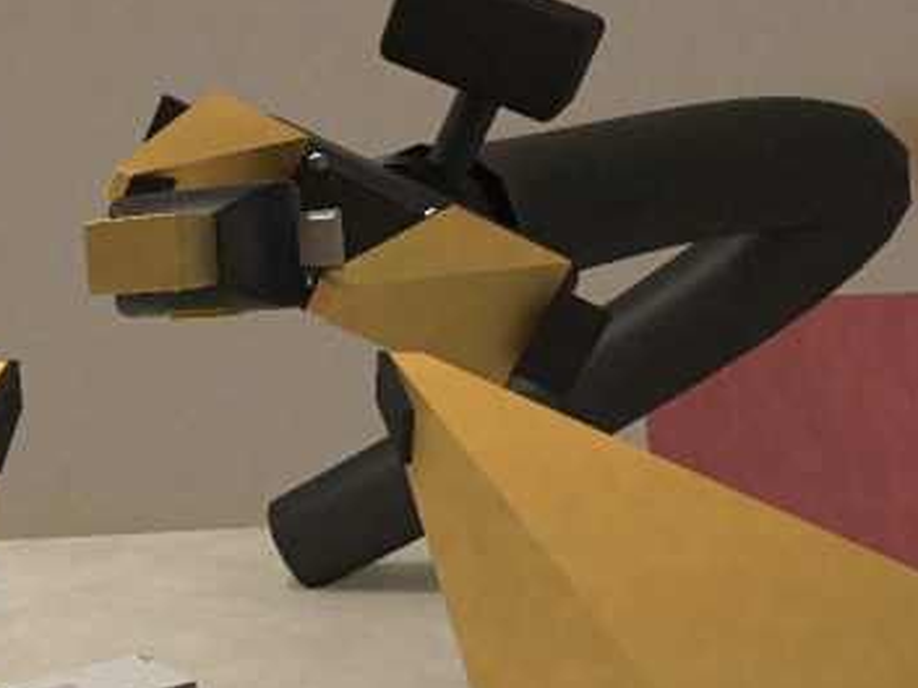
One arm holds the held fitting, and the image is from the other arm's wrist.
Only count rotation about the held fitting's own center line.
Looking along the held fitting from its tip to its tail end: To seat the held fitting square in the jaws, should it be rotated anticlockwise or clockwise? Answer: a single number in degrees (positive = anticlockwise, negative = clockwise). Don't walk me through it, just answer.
-31

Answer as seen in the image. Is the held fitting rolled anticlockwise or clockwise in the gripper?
anticlockwise

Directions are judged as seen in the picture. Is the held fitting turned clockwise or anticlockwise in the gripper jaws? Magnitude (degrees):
31° anticlockwise
